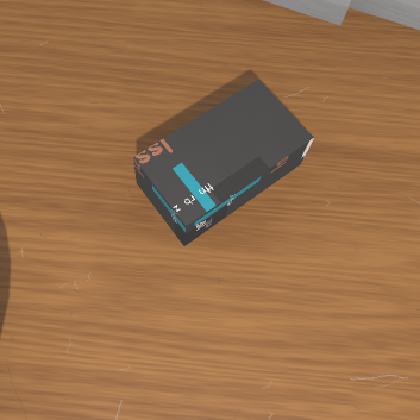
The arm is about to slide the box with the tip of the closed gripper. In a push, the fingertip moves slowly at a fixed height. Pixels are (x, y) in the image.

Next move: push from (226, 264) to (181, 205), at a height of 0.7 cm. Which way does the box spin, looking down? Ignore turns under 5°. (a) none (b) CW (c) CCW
b
